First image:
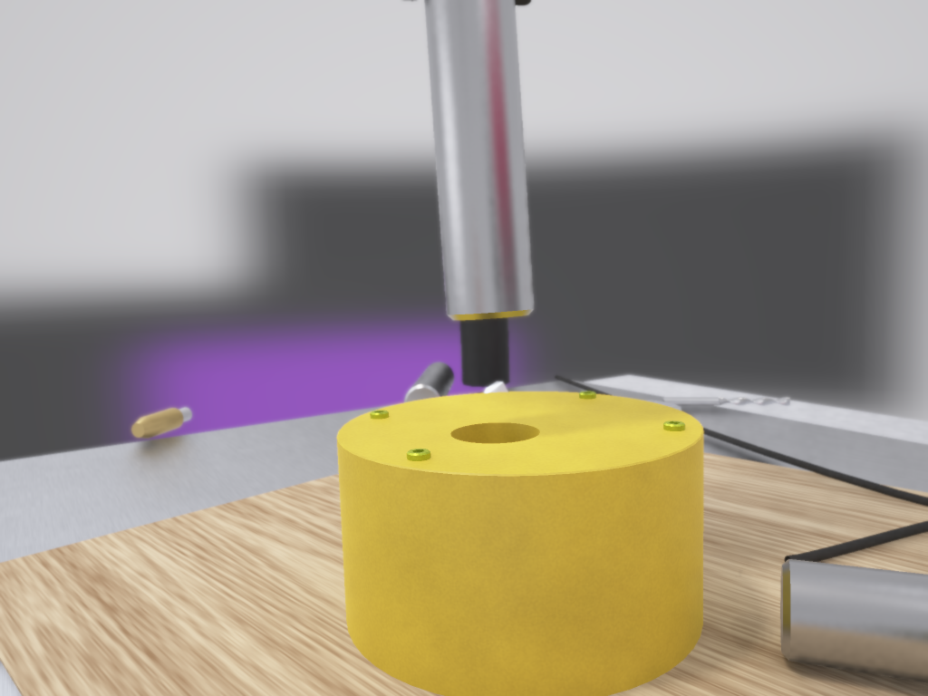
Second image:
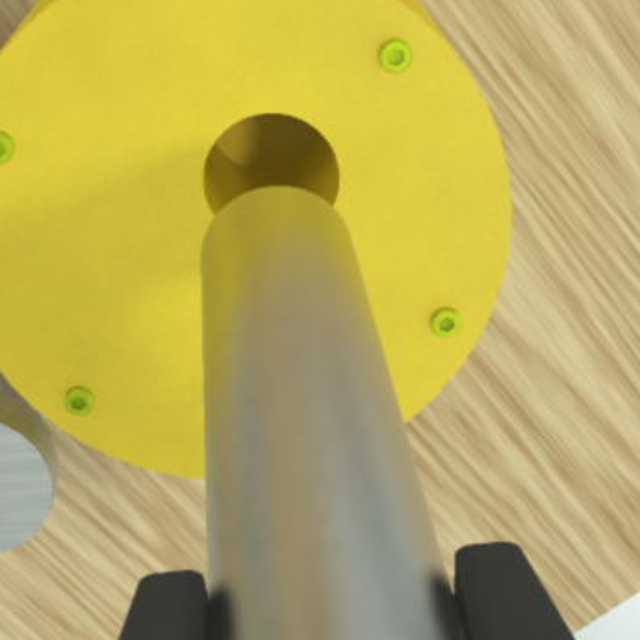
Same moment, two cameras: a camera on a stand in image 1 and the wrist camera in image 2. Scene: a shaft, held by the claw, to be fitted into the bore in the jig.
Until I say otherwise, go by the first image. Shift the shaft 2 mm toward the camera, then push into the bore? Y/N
No. Tilt the shaft's tail end 2° right and 2° toward the camera, pivoting on its tip. Then make that move, and slide it straight in.
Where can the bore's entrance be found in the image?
(495, 432)
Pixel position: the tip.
(490, 317)
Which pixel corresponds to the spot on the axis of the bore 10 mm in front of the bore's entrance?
(494, 396)
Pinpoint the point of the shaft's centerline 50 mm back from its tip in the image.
(478, 132)
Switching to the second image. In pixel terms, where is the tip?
(276, 254)
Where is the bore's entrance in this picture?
(271, 179)
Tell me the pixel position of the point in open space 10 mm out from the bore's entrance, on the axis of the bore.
(272, 197)
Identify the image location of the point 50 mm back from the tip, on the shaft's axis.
(300, 413)
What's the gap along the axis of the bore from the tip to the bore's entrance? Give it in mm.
32 mm
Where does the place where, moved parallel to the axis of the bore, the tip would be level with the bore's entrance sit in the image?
(271, 191)
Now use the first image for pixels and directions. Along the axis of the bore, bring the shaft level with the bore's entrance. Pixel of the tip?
(493, 430)
